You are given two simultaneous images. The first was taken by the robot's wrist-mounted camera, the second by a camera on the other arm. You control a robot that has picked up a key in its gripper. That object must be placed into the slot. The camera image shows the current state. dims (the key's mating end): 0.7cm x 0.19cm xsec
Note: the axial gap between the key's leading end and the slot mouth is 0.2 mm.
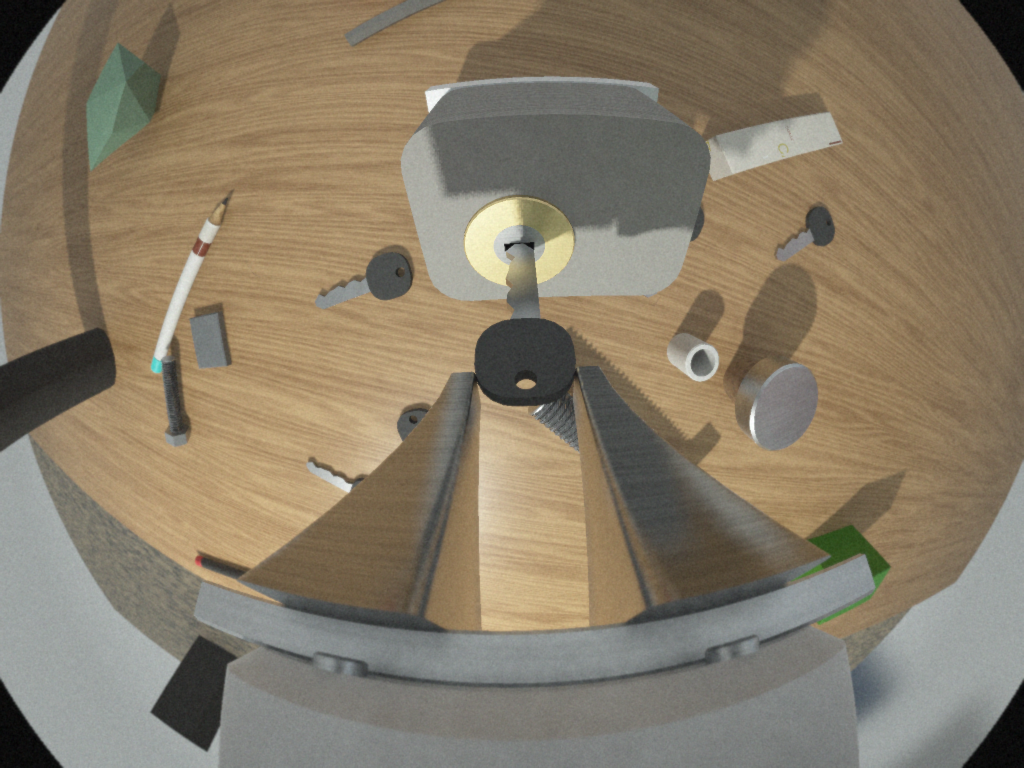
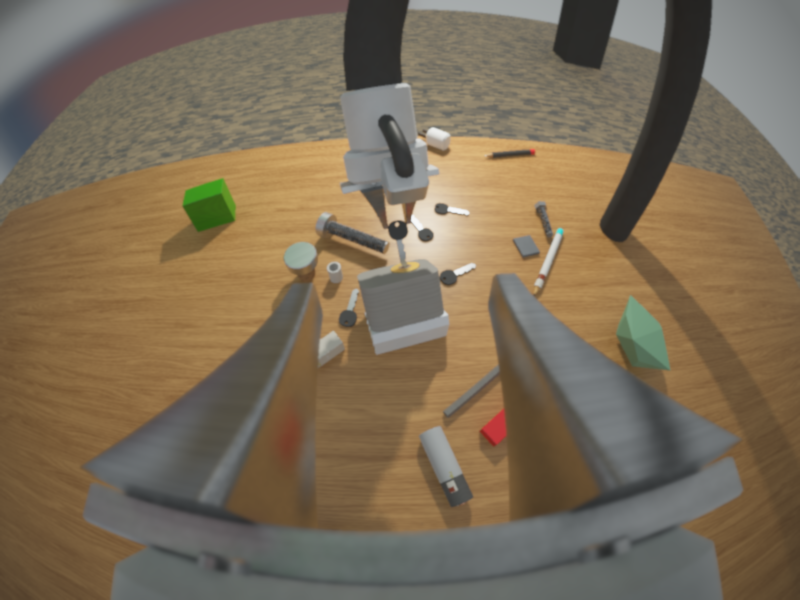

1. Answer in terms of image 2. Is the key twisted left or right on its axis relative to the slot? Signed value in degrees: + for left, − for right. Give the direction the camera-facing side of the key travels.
0.0

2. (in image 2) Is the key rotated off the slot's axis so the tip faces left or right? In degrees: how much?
0.1° right

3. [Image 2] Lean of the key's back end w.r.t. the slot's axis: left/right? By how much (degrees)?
0.1° left
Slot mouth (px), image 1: (519, 246)
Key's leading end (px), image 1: (519, 246)
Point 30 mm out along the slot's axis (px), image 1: (523, 334)
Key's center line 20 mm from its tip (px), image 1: (522, 300)
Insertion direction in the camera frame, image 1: [-0.01, -0.83, 0.55]
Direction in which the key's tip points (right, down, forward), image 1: [-0.02, -0.83, 0.55]
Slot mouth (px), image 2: (404, 266)
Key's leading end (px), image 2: (404, 266)
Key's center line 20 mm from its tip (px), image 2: (401, 246)
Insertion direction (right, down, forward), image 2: [0.18, 0.91, 0.36]
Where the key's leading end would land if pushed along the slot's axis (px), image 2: (404, 266)
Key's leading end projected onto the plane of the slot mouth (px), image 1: (519, 246)
